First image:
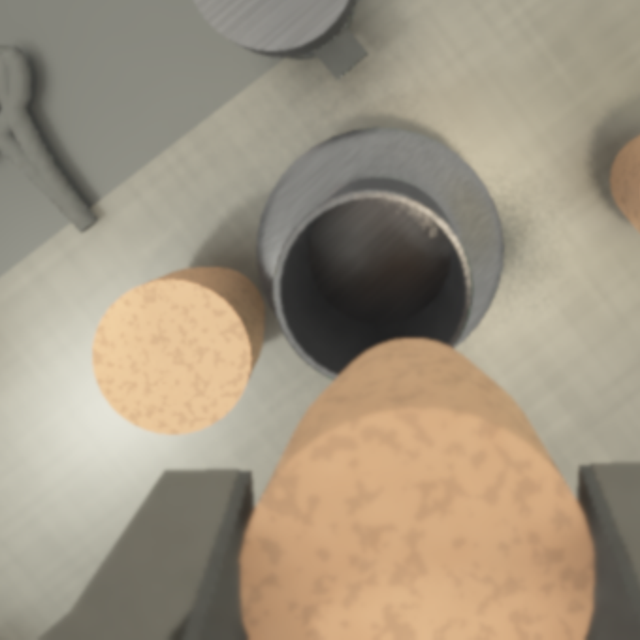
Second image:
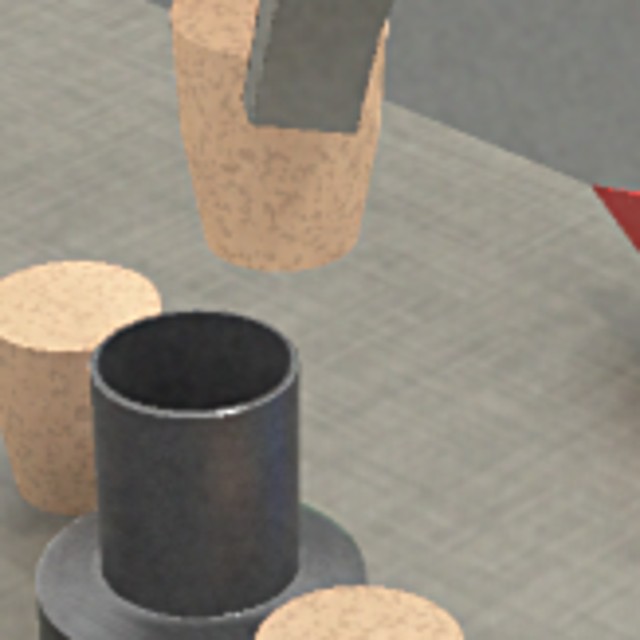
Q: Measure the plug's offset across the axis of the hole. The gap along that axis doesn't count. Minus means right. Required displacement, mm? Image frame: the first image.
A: 8 mm
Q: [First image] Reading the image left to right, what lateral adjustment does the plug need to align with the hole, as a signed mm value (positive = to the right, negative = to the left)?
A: -8 mm
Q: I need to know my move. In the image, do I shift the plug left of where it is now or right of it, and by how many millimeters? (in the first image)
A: Left of it, 8 mm
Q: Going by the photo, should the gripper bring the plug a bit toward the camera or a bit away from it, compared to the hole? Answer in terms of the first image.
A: A bit toward the camera, 16 mm.
